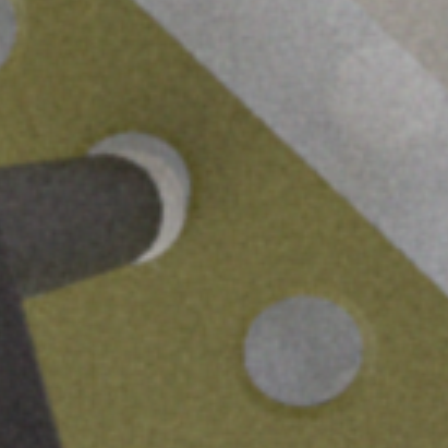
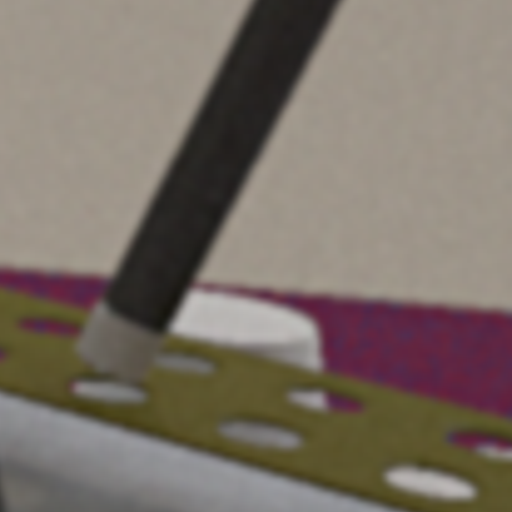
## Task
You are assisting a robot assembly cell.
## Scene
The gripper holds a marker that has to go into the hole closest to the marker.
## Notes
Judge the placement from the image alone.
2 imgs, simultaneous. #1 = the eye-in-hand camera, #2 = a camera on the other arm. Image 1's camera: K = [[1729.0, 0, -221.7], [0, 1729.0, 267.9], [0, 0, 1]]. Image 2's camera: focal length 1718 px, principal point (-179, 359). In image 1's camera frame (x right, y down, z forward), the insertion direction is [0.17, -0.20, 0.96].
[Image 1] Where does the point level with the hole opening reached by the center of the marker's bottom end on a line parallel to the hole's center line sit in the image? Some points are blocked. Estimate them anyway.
(131, 201)
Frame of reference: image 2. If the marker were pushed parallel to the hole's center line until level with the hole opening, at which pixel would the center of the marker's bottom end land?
(106, 383)
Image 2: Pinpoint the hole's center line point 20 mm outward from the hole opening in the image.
(122, 287)
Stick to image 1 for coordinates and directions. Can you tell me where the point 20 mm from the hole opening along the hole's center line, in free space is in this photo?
(135, 217)
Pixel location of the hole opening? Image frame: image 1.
(131, 191)
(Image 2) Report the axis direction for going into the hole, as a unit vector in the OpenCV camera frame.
[-0.09, 0.96, 0.28]
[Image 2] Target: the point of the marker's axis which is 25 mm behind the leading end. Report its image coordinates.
(166, 254)
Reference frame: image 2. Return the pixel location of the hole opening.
(108, 385)
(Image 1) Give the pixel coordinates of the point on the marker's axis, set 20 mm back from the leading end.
(86, 216)
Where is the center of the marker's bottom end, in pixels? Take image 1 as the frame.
(131, 206)
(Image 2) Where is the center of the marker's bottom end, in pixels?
(108, 367)
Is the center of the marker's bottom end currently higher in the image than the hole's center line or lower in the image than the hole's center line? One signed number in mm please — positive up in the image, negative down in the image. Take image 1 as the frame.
-1
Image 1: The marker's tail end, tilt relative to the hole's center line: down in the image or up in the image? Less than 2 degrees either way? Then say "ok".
up
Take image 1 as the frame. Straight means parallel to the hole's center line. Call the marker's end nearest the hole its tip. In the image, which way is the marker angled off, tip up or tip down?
Tip down
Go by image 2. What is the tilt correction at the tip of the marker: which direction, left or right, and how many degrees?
Right, 18.2°
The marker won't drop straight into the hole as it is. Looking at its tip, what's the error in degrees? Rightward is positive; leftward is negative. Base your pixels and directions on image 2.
-18.2°
